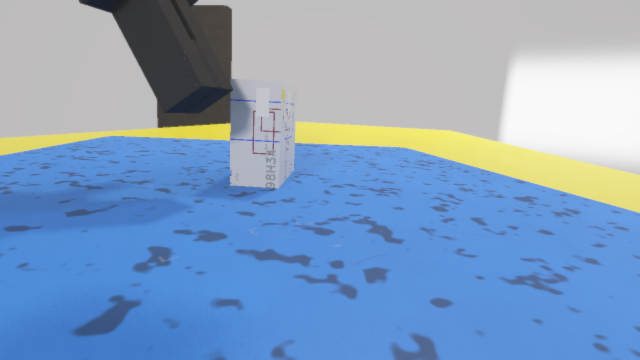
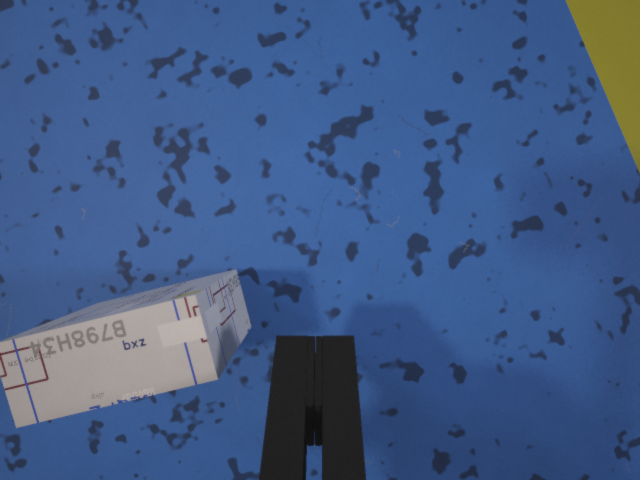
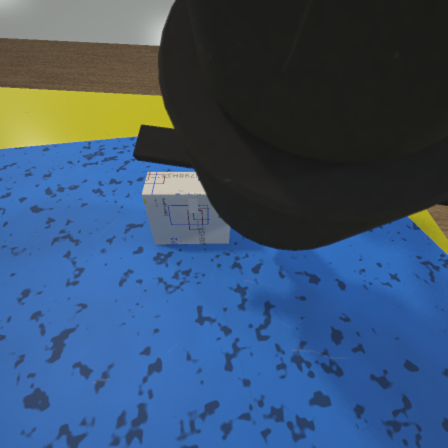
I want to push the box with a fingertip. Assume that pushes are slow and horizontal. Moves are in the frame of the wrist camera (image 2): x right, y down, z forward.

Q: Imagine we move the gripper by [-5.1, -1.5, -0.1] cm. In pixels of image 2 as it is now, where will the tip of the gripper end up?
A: [160, 311]

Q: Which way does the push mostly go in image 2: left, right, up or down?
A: left

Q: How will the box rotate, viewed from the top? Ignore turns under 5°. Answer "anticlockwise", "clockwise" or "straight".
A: anticlockwise

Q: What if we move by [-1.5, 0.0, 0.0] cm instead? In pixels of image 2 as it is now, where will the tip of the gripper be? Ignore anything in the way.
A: [268, 357]

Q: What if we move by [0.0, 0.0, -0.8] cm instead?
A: [315, 364]

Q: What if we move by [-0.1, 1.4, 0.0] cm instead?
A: [312, 399]

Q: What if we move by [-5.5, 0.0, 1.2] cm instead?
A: [161, 347]
